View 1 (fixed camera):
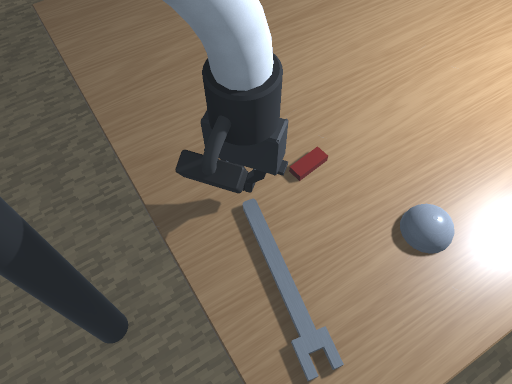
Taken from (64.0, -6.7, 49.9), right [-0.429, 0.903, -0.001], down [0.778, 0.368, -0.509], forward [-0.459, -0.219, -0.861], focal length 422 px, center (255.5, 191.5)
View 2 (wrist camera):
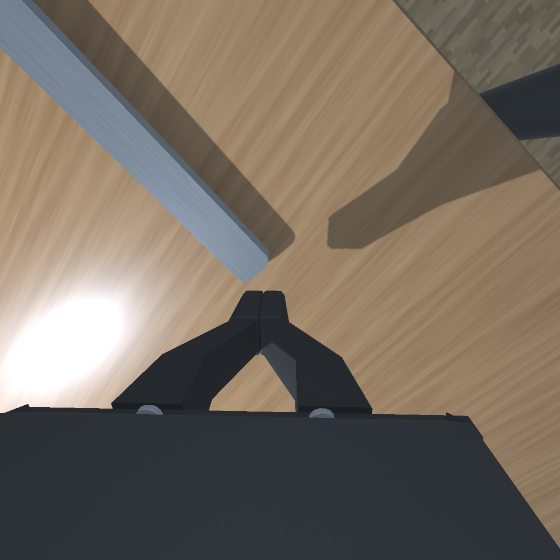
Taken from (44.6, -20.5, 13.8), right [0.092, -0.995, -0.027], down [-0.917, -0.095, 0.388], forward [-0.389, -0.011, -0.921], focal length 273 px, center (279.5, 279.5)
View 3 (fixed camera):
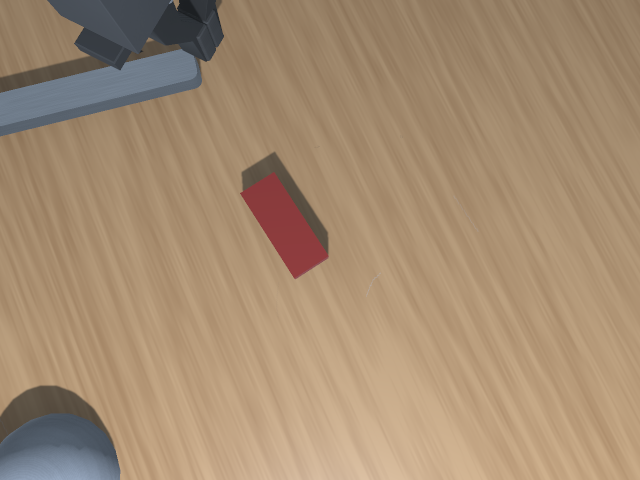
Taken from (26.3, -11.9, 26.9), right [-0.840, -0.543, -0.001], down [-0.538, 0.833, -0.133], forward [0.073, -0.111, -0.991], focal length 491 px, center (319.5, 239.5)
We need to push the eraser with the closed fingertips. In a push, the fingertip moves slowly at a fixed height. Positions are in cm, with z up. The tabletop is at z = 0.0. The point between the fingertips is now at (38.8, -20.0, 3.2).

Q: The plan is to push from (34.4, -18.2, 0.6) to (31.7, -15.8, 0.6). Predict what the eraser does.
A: It slides along with almost no turn.
